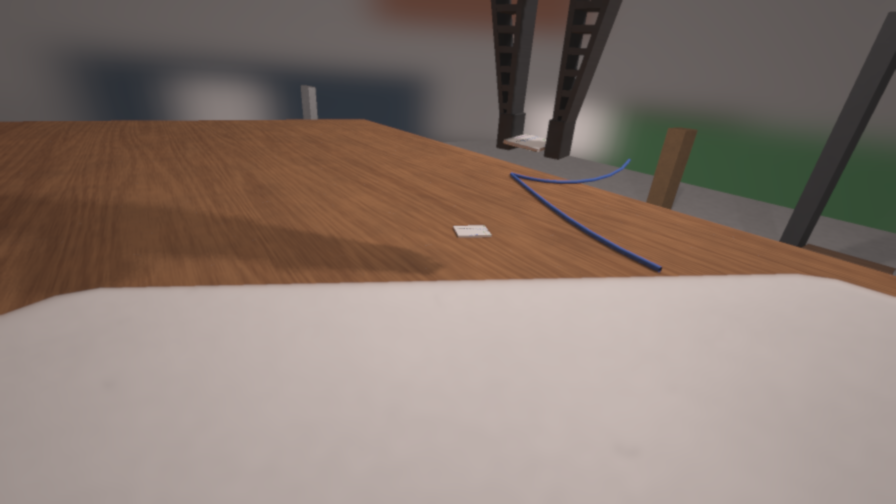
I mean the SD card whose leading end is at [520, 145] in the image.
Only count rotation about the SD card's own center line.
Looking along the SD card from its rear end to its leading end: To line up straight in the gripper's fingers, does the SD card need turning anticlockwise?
no
